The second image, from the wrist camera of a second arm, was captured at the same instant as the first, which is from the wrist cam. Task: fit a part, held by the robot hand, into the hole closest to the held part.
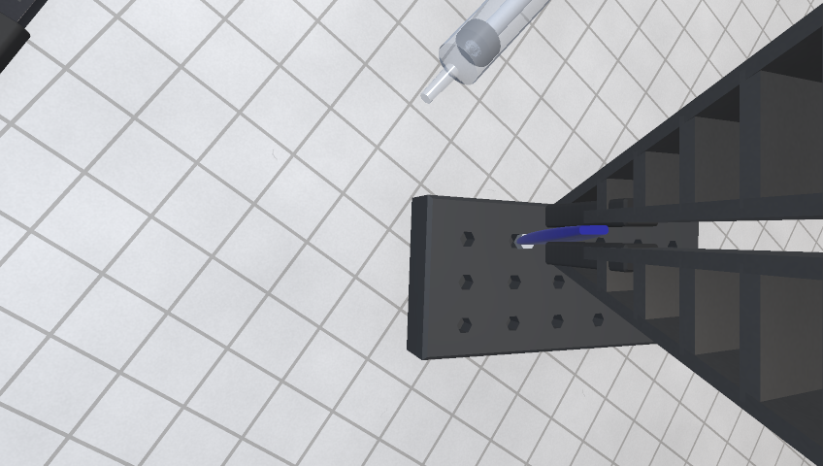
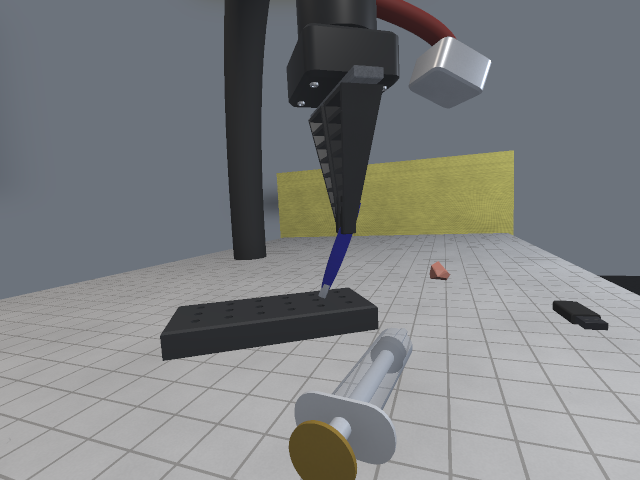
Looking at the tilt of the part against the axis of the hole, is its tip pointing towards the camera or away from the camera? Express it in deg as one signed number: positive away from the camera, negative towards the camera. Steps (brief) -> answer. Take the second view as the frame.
If it were straight, the part would be seen about 75° from end-on
It's seen about 79° from end-on
Its tail end leans 79 - 75 = 4° away from the camera, so its tip points towards the camera
Answer: -4
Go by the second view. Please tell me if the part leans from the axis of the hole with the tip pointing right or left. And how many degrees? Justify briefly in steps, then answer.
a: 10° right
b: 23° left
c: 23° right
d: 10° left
Tip at (322, 296)
30 mm back along its center line: (337, 255)
If it were straight, that would be at (319, 253)
The difference has a component of 17.4 px right
At about 1.48 px/mm, that's 17.4 / 1.48 = 11.8 mm
Its tail end leans asin(11.8 / 30) = 23° that way, so its tip points left
Answer: b
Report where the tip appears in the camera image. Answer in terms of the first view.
(521, 242)
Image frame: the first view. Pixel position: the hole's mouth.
(515, 240)
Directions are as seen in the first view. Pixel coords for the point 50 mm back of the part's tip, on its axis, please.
(565, 234)
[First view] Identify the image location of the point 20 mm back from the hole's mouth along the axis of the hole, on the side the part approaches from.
(550, 241)
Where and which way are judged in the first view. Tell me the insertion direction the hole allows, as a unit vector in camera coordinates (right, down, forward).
[-0.36, 0.00, 0.93]
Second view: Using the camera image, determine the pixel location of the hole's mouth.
(320, 305)
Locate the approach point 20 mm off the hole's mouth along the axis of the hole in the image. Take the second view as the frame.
(319, 276)
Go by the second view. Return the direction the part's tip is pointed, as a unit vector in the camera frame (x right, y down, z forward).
[-0.34, 0.94, 0.04]
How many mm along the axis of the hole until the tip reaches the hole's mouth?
5.8 mm
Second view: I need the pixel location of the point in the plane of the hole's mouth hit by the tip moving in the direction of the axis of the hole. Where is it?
(322, 305)
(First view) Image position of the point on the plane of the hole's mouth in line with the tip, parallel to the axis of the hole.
(512, 241)
